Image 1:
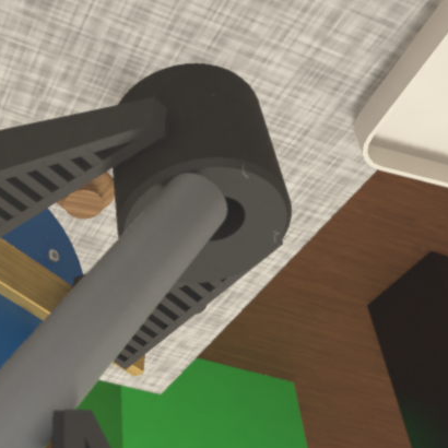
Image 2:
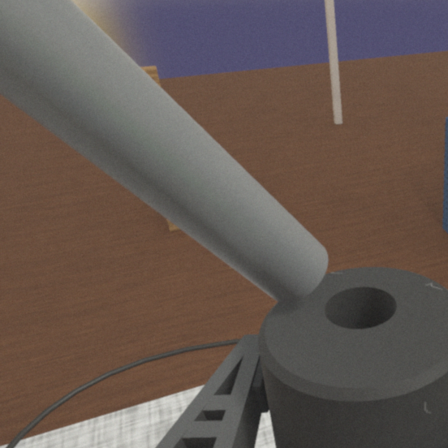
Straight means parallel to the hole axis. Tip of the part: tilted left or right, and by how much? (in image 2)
Right by 28°

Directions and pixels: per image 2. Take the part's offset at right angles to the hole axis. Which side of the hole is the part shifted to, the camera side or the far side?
The far side, 6.2 mm.

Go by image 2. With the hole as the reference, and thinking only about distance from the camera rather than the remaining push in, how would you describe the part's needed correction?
Closer to the camera

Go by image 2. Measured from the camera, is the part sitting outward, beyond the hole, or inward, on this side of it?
Outward

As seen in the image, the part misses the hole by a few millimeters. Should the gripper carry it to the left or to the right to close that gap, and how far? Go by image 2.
To the right, 13.0 mm

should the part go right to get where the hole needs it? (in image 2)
yes

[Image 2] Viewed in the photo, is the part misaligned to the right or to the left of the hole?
Left

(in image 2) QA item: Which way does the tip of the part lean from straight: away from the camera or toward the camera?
The tip leans 21° away from the camera.

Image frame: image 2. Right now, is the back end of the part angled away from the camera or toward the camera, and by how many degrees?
Toward the camera, 21 degrees

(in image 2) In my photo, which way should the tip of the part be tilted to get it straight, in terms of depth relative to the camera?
Toward the camera
